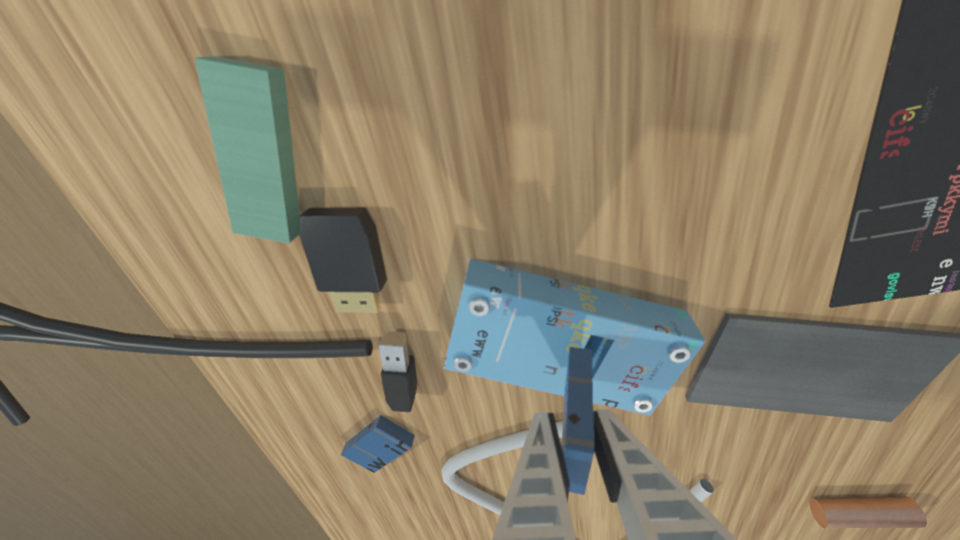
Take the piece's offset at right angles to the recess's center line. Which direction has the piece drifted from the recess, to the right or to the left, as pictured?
It has drifted to the left.
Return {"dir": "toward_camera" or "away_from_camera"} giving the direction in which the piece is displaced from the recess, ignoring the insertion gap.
{"dir": "toward_camera"}
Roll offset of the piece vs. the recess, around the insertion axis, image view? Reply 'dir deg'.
ccw 15
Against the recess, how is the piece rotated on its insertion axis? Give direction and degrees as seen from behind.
Anticlockwise 15°
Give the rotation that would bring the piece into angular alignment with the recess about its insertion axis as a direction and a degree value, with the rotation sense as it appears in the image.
clockwise 15 deg
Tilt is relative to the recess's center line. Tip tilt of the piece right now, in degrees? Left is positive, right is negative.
-8°
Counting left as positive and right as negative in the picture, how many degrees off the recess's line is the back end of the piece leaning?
8°
